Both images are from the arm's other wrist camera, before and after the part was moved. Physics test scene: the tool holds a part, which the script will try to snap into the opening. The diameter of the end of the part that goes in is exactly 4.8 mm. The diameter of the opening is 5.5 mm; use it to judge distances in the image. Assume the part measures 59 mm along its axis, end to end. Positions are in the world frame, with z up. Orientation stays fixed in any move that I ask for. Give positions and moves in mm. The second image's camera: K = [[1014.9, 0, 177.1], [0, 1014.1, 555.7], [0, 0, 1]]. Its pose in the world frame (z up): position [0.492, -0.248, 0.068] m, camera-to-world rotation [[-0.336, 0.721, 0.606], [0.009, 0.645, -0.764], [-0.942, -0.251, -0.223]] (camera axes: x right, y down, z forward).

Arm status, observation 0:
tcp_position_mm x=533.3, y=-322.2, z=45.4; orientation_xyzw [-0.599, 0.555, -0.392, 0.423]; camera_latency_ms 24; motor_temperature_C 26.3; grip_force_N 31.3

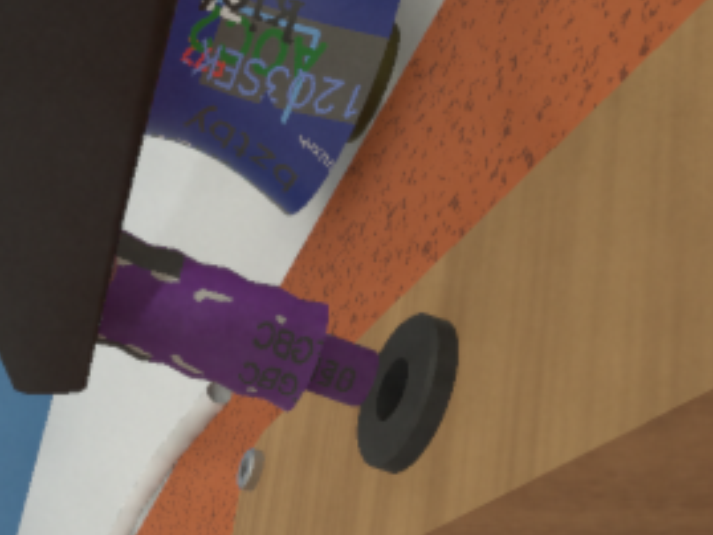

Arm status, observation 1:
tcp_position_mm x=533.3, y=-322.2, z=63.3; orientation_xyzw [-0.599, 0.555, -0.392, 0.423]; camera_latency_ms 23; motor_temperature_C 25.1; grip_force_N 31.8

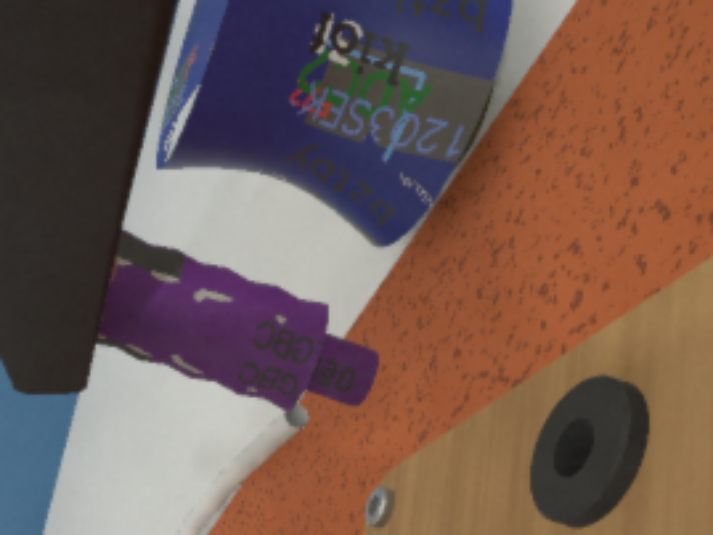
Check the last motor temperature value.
25.1 C
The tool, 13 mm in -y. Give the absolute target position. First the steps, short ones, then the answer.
Now at x=533.3, y=-322.2, z=63.3
Move by x=0.0, y=-13.0, z=0.0
x: 533.3 + 0.0 = 533.3
y: -322.2 - 13.0 = -335.2
z: 63.3 + 0.0 = 63.3
Final answer: x=533.3, y=-335.2, z=63.3
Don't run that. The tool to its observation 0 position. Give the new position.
x=533.3, y=-322.2, z=45.4
